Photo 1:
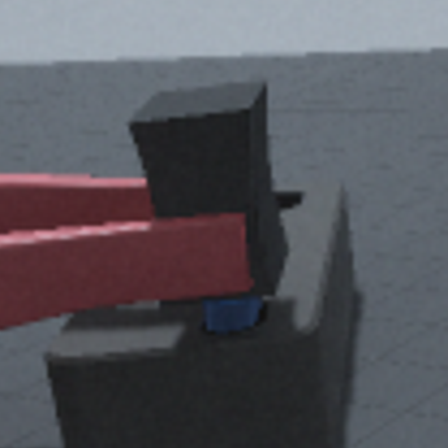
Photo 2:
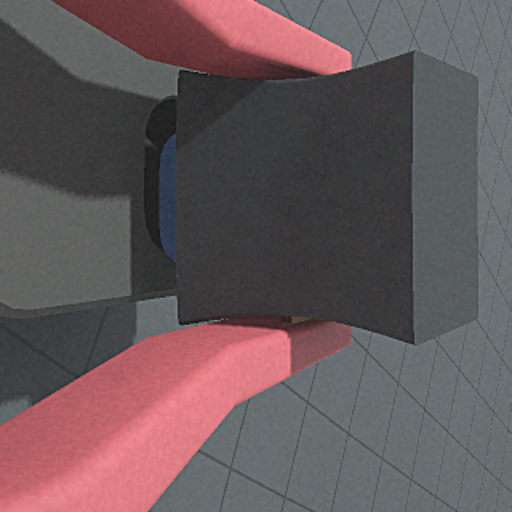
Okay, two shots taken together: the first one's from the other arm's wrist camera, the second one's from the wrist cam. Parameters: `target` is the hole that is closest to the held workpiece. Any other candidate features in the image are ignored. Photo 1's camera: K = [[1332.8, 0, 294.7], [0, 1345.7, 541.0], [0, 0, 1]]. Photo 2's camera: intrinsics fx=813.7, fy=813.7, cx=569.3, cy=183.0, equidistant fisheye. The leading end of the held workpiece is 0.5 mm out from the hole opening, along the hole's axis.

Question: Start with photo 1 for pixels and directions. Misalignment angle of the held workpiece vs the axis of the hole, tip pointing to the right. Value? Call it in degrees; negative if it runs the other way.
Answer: 0.0

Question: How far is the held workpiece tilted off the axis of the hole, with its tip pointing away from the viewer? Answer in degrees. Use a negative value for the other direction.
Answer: 0.0

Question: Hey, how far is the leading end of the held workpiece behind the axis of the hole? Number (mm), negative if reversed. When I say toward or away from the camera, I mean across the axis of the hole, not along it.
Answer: -3

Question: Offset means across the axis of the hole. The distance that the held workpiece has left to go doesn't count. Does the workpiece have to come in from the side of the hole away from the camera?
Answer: No

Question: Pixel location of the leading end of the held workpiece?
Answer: [234, 316]

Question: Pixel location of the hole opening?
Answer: [234, 315]

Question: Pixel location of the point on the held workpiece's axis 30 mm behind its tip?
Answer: [208, 145]

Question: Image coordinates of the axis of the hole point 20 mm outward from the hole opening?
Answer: [217, 204]

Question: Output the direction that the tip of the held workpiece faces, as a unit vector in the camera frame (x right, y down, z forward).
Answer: [0.13, 0.88, 0.45]

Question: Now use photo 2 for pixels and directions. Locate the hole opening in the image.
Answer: [175, 175]

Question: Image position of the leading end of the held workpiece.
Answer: [180, 197]

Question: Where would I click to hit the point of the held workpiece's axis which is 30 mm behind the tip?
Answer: [387, 197]

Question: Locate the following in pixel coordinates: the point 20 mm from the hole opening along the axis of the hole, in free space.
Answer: [305, 173]

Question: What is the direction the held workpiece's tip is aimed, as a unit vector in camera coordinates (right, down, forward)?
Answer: [-0.98, 0.01, 0.21]

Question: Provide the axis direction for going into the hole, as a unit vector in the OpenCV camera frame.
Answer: [-0.98, 0.01, 0.21]

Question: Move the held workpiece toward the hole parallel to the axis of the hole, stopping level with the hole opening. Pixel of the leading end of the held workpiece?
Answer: [177, 197]

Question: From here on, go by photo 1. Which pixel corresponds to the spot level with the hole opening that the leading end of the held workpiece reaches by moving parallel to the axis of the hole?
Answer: [234, 319]

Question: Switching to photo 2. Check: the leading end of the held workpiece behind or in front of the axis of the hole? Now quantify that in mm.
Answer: 0 mm

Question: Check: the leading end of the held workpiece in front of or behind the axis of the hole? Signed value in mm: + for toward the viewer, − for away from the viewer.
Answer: 0
